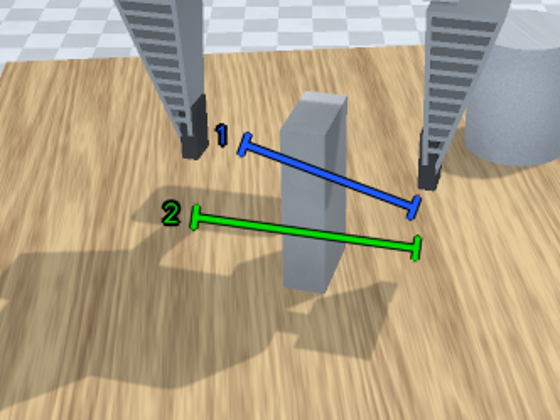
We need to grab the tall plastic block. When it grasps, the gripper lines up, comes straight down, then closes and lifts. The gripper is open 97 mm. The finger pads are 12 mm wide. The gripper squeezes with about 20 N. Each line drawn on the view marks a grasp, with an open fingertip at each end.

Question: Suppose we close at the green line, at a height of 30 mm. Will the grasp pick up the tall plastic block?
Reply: Yes
